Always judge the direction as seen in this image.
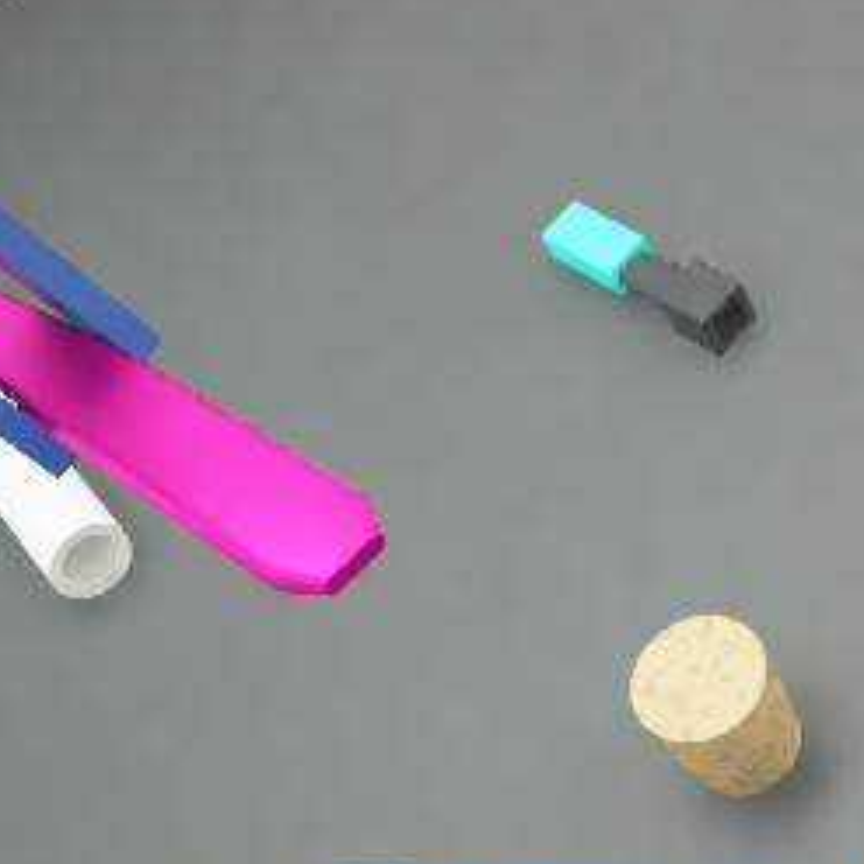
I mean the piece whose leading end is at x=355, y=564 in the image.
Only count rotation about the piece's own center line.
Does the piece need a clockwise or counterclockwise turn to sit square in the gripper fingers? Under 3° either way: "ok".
Counterclockwise
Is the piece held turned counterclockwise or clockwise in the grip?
Clockwise
